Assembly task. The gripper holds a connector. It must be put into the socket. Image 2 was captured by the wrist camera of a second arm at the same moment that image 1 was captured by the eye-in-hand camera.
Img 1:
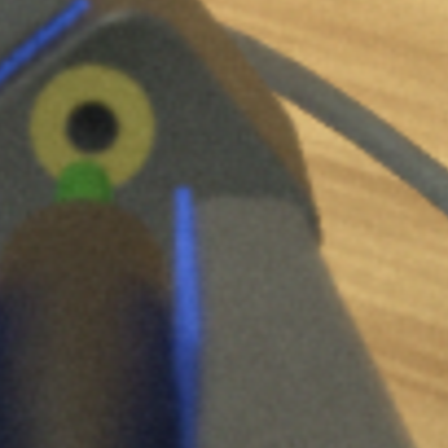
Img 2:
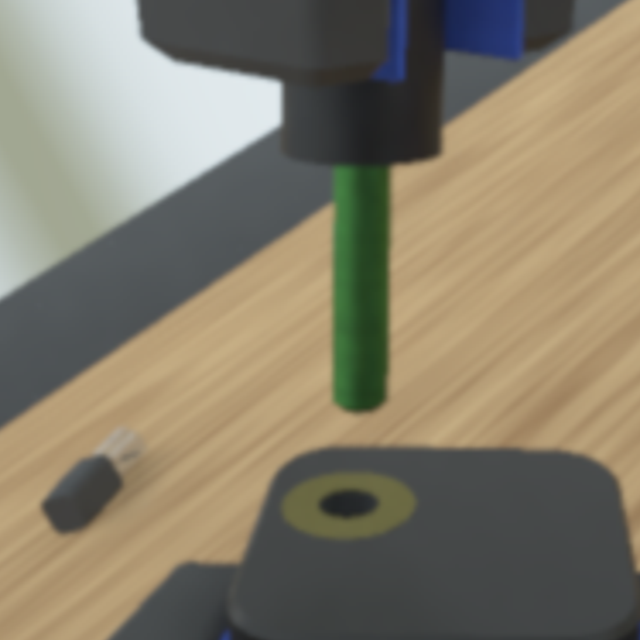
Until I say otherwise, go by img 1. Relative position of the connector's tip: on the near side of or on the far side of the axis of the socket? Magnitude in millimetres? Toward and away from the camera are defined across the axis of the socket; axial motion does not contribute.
1.4 mm to the far side
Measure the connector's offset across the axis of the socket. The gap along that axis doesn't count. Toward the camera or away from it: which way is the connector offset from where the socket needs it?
Away
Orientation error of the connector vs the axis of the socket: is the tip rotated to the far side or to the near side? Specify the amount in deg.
1° to the far side
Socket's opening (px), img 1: x=92, y=127
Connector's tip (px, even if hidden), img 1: x=84, y=184
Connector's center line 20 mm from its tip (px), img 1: x=80, y=301
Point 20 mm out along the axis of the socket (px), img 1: x=82, y=232
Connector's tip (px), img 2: x=360, y=406
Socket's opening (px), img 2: x=348, y=504
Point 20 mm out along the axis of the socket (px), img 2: x=350, y=231
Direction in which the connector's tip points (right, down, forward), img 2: [-0.02, 0.99, 0.12]
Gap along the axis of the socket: 7.9 mm
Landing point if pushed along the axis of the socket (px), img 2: x=359, y=512
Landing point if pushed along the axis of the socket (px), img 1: x=87, y=145
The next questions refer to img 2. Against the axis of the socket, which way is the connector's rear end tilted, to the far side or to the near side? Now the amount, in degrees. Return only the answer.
2° to the far side
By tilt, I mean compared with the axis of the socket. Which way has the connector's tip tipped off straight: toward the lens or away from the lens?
Toward the lens, by 2°.
